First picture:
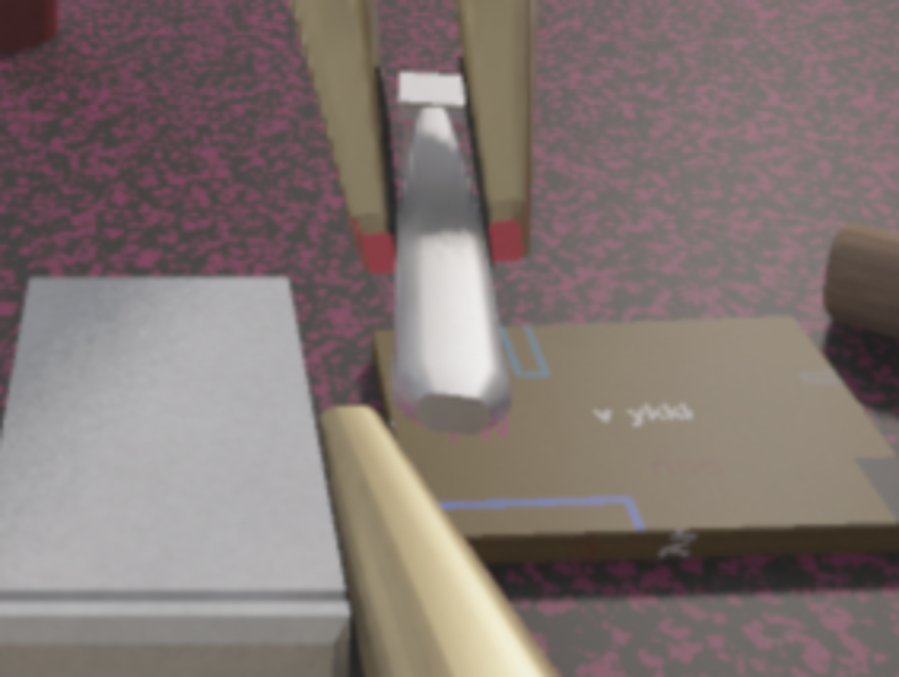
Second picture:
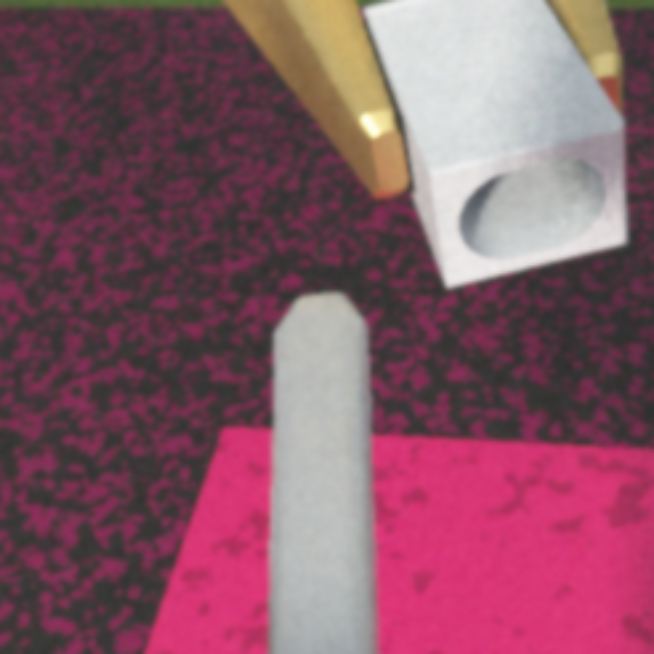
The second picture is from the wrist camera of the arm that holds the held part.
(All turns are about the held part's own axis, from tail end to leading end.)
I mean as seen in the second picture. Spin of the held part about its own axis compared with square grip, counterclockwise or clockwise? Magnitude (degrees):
Counterclockwise, 11°
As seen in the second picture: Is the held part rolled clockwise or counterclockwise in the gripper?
Counterclockwise
